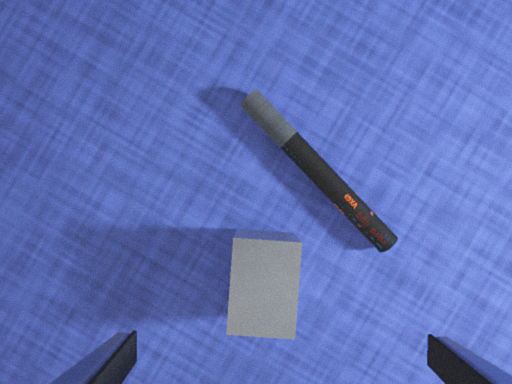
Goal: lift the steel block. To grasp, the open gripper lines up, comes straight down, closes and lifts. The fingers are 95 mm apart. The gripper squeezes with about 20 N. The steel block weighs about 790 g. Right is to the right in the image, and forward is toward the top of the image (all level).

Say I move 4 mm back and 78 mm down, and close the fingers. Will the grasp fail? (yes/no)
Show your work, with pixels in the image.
Open fingertips: [185, 288] and [354, 290]
Their height above the table: 52 mm
Way in: clear.
Between the pads: nothing. They close 8 mm short of it.
Answer: yes
